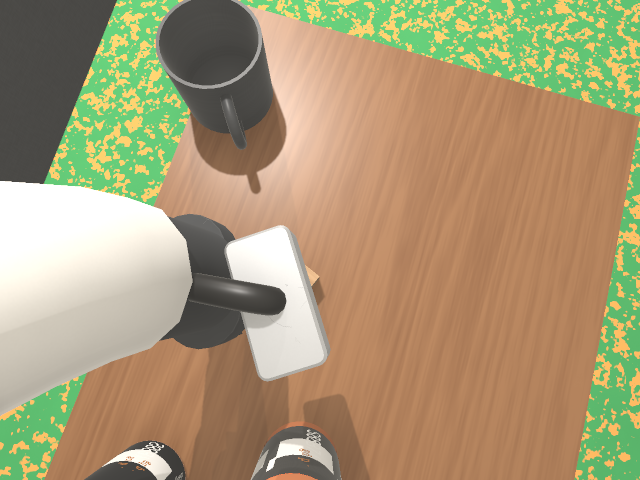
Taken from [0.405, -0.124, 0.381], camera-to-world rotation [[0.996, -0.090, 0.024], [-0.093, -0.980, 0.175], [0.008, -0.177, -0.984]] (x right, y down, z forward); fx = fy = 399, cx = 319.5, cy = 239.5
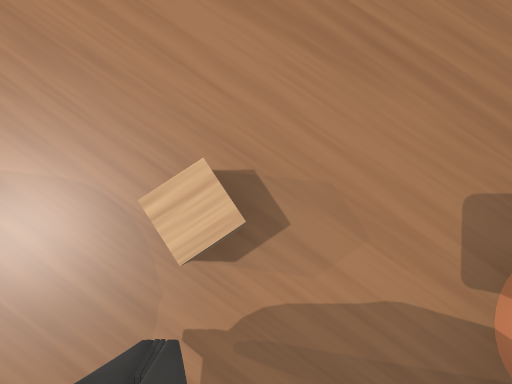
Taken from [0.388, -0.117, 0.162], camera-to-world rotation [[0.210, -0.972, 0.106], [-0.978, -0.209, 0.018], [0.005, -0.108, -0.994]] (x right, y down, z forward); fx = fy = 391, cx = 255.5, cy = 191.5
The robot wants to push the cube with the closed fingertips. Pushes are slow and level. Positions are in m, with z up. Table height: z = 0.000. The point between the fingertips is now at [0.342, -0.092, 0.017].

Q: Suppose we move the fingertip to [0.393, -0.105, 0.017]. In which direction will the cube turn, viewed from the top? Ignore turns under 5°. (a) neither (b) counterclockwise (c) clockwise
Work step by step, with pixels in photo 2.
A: The push goes from [160, 345] to [226, 214].
In photo 2, it goes mostly up.
The center of mass is at [197, 213].
The push's line passes right of the center of mass.
Pushing up, right of the center of mass, turns it counterclockwise.
Answer: b

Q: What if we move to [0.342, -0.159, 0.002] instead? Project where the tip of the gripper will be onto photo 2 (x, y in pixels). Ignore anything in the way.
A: [334, 370]

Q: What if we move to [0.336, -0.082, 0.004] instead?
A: [138, 344]

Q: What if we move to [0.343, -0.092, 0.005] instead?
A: [168, 333]

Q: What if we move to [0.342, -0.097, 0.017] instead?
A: [175, 348]

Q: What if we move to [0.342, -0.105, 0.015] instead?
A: [195, 350]
